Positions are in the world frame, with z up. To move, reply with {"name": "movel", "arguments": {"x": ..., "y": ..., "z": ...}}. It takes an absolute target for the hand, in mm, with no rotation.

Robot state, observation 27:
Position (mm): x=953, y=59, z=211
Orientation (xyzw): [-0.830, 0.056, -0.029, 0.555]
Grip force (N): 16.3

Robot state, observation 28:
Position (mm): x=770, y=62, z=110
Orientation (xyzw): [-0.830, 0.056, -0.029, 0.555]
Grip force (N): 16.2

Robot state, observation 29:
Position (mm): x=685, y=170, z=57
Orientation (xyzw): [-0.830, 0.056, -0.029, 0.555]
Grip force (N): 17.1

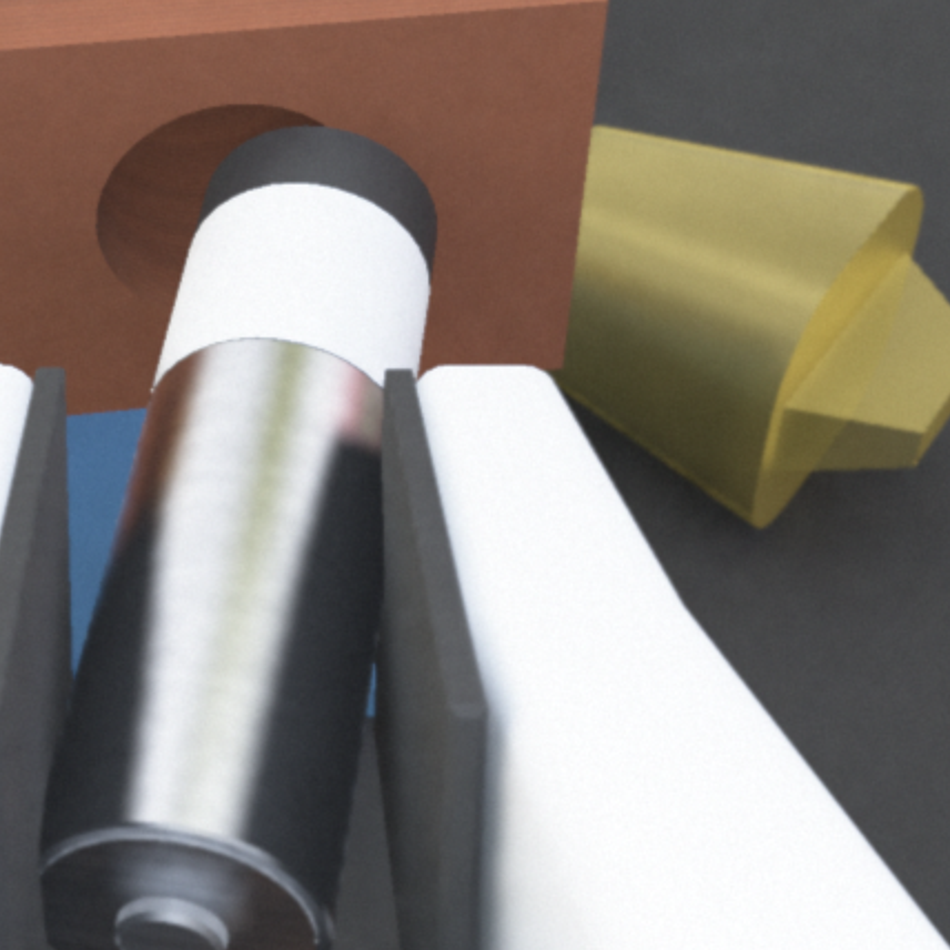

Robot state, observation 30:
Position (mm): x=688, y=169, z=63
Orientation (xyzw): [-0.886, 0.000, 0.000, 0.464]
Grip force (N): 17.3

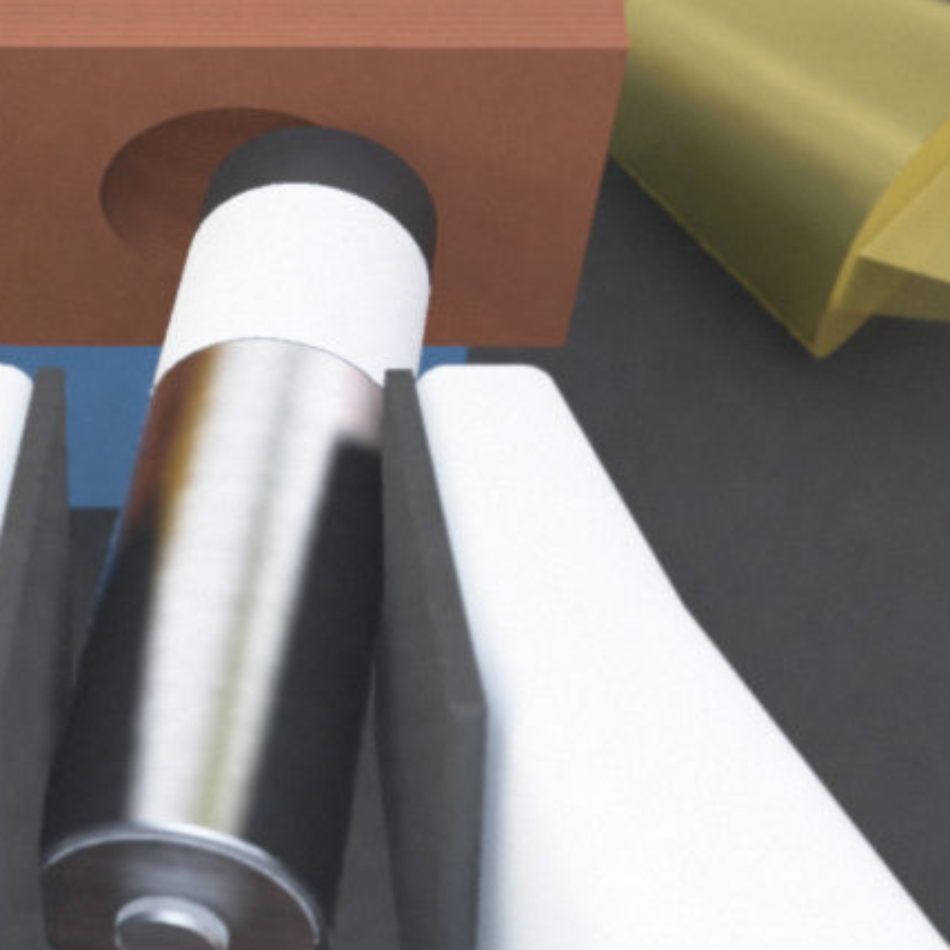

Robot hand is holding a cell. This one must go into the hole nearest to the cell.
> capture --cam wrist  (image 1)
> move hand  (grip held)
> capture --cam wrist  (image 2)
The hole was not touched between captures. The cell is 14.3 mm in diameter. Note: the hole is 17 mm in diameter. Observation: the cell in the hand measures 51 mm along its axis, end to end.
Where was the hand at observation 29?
x=685, y=170, z=57
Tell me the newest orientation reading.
[-0.886, 0.000, 0.000, 0.464]
